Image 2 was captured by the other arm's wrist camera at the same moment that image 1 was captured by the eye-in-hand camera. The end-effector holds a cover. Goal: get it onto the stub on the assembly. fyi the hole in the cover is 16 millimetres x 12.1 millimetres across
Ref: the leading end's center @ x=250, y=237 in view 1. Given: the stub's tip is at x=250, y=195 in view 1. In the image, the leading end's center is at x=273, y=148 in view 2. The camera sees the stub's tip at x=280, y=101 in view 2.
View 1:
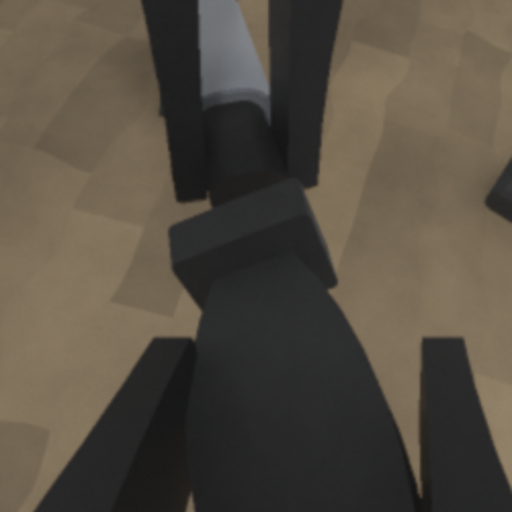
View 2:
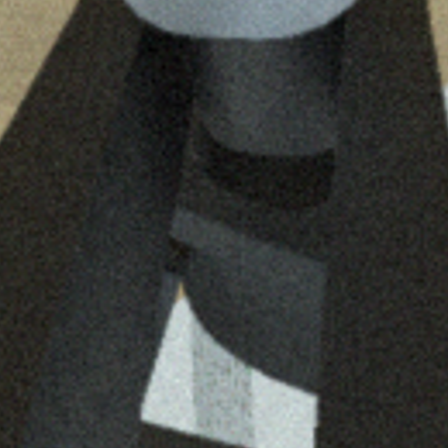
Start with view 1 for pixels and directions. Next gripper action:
Swing the cover's tail end 2.9 deg right, pivoting on its leading end. Roll it 16.6 deg clockwise, as seen from its tail end. Shift the cover 2 mm right. Then guide it straight on.
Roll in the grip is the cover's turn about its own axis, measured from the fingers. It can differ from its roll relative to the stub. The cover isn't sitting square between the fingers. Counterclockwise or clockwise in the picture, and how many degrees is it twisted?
Counterclockwise, 11.5°
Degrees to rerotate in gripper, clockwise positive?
+11.5°
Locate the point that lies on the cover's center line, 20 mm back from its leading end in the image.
x=269, y=328
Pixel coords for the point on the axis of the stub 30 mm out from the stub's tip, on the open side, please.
x=289, y=323
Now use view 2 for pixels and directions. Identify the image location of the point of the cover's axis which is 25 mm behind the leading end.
x=290, y=245
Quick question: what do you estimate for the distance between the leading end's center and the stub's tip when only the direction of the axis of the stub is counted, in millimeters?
10
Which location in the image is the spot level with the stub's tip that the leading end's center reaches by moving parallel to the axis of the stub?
x=259, y=97
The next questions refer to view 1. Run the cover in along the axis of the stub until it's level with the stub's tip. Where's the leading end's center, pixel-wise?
x=239, y=199
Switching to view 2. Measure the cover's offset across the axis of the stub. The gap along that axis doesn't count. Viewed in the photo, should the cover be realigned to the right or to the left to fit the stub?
Right
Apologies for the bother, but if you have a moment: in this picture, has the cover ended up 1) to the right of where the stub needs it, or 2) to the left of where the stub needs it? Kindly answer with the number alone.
2
